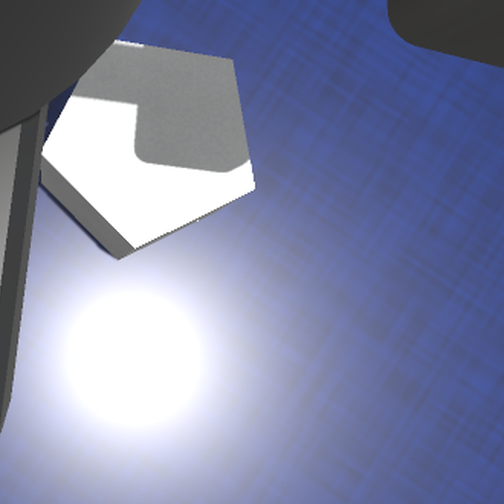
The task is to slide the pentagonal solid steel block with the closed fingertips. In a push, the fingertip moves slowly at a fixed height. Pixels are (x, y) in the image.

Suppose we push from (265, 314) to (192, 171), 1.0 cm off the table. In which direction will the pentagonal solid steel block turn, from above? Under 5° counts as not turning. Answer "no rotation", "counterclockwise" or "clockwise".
counterclockwise
